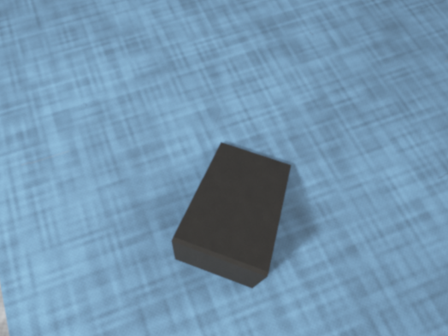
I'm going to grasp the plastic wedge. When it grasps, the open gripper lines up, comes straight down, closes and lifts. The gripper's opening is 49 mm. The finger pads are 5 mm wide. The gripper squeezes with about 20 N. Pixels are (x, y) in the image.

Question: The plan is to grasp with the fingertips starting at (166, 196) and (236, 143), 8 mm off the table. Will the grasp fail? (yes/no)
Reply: yes
